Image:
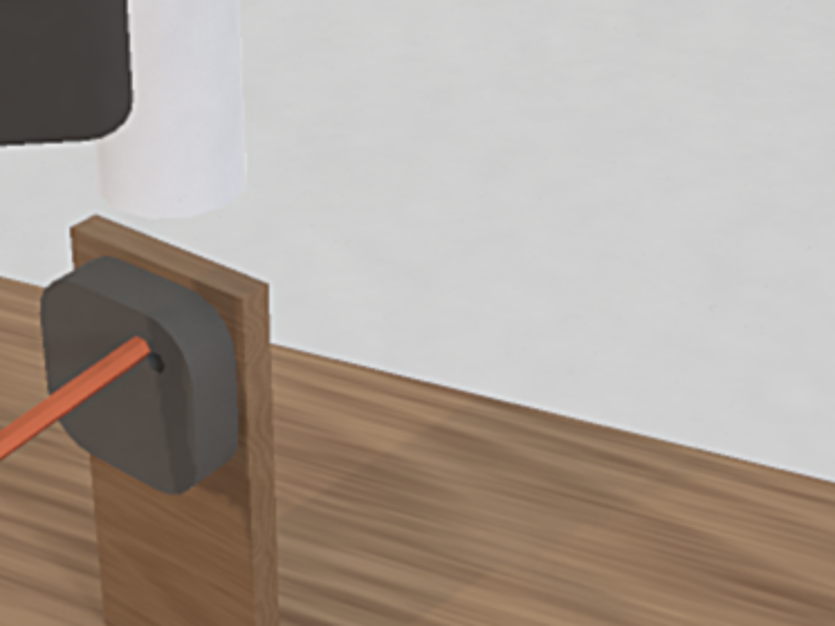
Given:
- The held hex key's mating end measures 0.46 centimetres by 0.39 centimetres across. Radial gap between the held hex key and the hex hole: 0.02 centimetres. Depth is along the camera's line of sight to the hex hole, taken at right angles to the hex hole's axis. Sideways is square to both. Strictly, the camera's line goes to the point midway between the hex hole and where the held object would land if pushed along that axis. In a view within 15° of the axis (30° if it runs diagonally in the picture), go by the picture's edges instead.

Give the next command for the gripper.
Swing the held hex key's tail end 3° up in the image and 3° closer to the camera, pivoting on its tip. Turn it 2° counterclockwise, as seen from its tail end. Shift the held hex key 4.0 mm down in the image and 3.4 mm farther from the camera. Then guide it straight in.
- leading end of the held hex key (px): (142,345)
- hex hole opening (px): (155,362)
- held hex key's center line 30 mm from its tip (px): (26,427)
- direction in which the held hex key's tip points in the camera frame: [0.67, -0.40, 0.62]
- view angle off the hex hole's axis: 54°
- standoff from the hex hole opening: 3.2 mm
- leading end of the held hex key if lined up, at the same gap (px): (144,369)
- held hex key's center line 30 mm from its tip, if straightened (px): (25,417)
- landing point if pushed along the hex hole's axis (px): (153,338)
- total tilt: 4°
